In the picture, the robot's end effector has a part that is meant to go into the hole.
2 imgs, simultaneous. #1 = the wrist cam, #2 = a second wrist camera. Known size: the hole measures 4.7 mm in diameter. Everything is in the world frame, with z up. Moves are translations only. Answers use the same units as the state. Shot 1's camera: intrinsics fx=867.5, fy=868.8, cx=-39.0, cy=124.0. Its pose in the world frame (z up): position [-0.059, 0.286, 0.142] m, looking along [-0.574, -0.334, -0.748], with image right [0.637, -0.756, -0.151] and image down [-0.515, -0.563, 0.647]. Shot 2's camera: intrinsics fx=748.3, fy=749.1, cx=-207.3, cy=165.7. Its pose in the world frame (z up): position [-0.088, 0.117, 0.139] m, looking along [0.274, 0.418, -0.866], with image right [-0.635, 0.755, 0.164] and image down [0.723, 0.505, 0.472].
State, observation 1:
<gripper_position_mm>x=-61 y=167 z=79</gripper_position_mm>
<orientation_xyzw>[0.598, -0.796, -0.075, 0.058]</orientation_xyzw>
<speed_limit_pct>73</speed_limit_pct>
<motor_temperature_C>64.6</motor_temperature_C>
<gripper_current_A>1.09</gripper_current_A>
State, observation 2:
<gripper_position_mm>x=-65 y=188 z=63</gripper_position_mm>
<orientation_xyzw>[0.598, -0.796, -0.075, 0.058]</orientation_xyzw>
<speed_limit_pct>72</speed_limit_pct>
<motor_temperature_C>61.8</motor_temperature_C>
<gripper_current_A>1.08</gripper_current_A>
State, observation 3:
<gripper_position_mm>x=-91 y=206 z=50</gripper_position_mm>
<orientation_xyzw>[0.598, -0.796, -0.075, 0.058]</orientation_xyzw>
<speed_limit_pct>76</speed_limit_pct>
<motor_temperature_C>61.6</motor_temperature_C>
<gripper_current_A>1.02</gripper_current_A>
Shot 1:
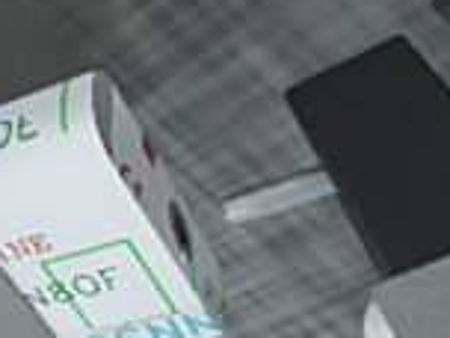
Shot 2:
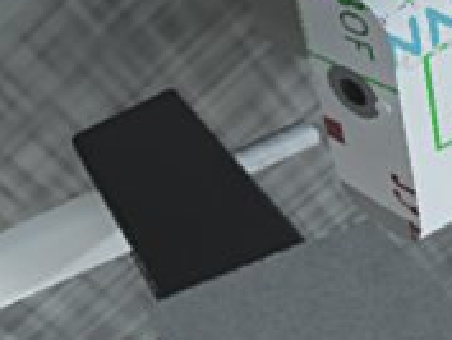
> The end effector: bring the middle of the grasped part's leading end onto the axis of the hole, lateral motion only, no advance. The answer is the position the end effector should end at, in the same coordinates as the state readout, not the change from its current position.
x=-92 y=204 z=49

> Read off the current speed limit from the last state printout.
76%

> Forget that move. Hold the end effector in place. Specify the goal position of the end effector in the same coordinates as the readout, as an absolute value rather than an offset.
x=-91 y=206 z=50

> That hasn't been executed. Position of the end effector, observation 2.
x=-65 y=188 z=63
